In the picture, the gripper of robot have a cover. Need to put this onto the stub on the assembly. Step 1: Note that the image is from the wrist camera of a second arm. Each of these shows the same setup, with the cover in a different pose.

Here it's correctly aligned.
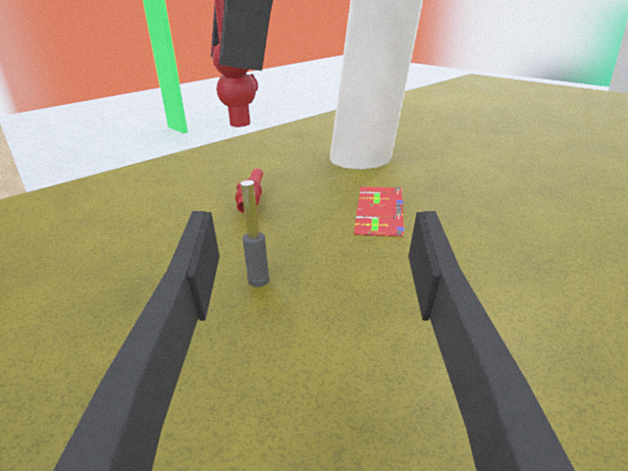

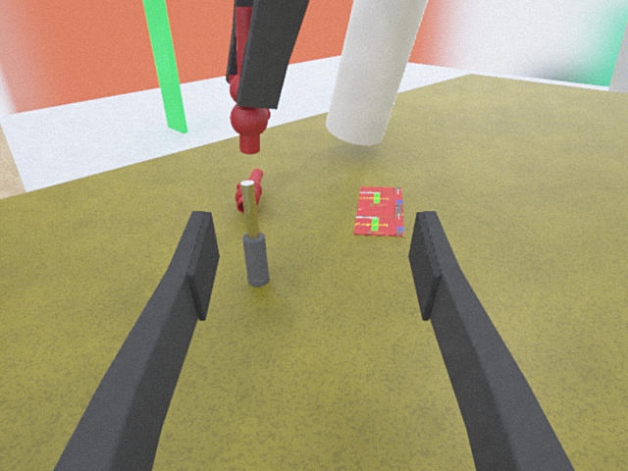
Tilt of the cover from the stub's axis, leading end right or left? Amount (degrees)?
left, 5°

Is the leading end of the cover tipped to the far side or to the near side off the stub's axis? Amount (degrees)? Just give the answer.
far side, 5°

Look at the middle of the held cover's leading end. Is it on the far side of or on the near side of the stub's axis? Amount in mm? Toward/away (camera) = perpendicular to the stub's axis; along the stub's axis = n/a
far side, 1 mm
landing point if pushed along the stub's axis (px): [253, 181]

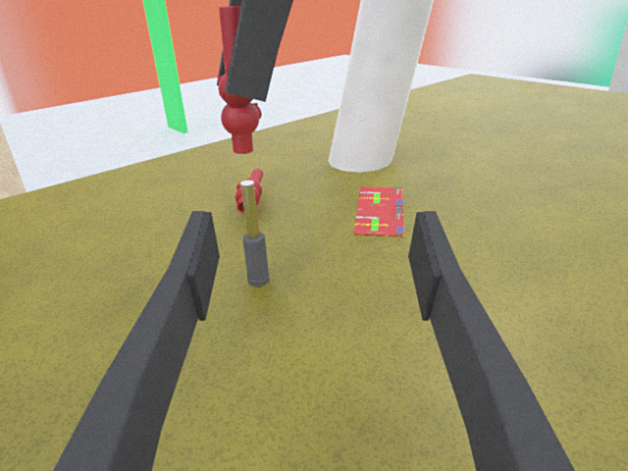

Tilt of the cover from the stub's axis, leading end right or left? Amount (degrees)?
left, 1°

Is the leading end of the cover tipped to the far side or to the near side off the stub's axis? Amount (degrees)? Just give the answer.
0°

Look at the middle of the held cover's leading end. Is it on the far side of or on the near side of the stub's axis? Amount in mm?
0 mm
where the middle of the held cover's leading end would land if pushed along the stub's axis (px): [247, 182]

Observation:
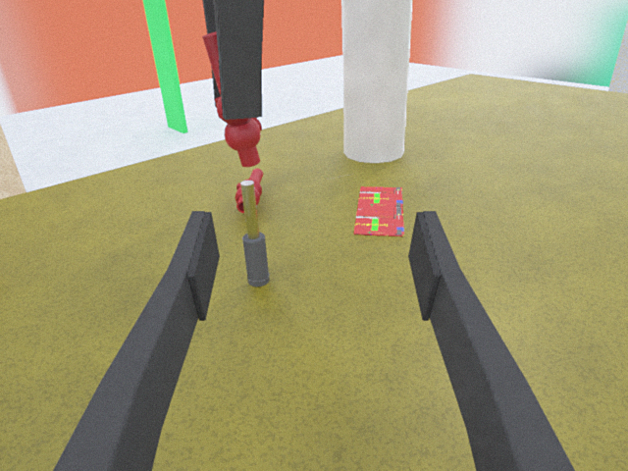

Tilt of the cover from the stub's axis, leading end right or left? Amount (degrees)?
right, 10°

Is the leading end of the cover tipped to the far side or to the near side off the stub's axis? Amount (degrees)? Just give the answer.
far side, 2°

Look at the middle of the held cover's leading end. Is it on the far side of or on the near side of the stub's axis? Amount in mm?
far side, 11 mm
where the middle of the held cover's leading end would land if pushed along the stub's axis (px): [252, 175]

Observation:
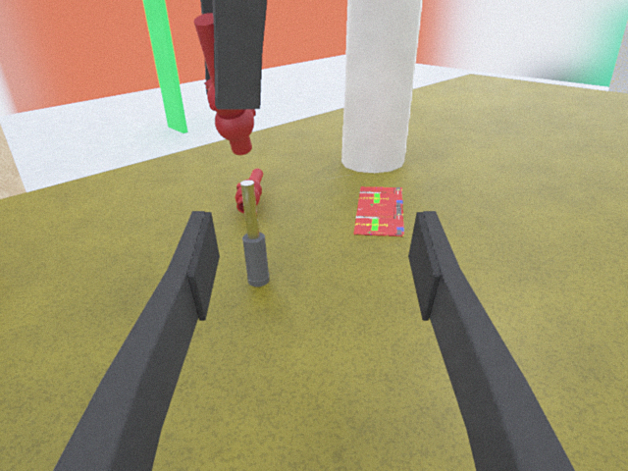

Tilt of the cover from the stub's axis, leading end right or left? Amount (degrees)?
right, 7°

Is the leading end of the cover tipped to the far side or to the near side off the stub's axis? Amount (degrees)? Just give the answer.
far side, 21°

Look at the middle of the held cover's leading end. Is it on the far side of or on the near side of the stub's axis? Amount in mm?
near side, 3 mm
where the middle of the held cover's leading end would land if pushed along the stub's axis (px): [246, 184]

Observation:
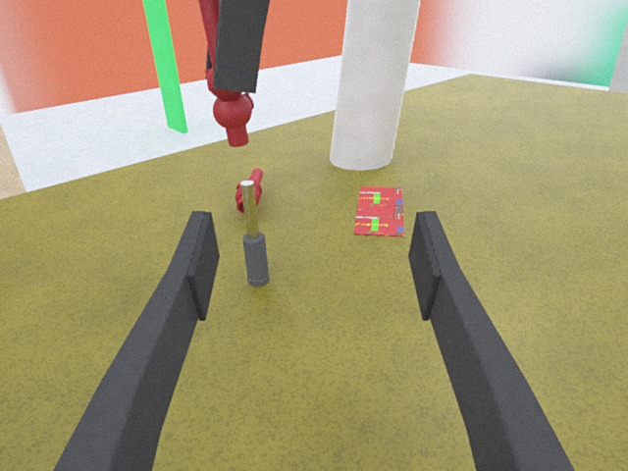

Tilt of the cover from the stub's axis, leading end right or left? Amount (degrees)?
right, 4°

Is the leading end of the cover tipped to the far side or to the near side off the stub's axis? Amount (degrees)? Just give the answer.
far side, 4°

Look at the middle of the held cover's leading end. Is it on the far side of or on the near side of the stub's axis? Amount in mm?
0 mm
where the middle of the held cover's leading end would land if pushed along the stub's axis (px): [243, 183]

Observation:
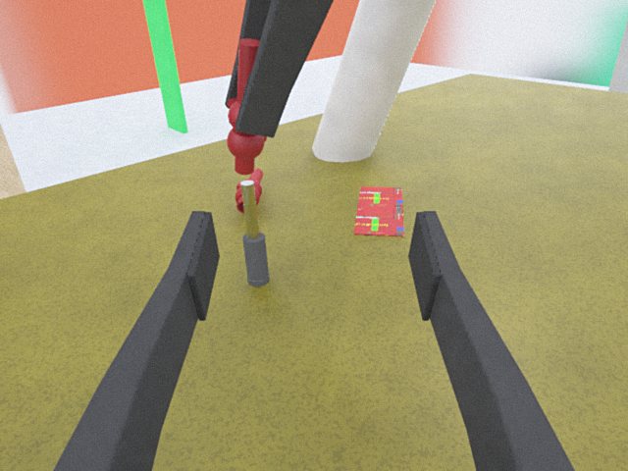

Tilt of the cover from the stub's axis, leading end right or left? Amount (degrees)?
left, 8°

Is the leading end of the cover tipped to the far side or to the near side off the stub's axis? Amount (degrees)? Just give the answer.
far side, 12°

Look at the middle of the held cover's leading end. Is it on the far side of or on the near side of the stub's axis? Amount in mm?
far side, 5 mm
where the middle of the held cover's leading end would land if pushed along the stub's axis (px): [245, 179]

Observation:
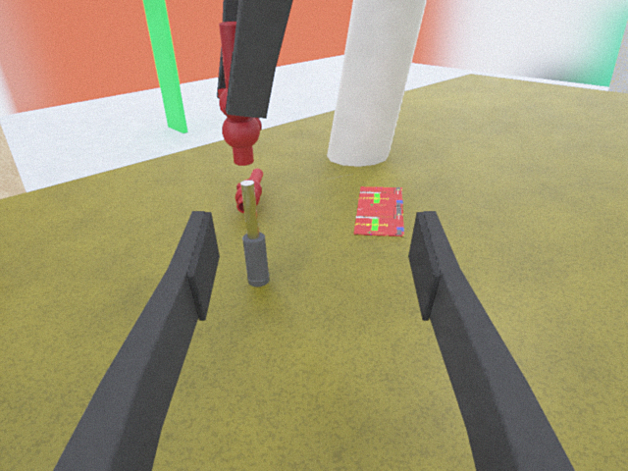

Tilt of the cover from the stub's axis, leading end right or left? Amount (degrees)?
left, 1°

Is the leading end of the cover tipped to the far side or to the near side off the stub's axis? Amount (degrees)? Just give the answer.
far side, 4°

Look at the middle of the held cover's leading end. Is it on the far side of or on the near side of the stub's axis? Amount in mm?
far side, 1 mm
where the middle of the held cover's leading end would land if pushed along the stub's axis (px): [246, 182]
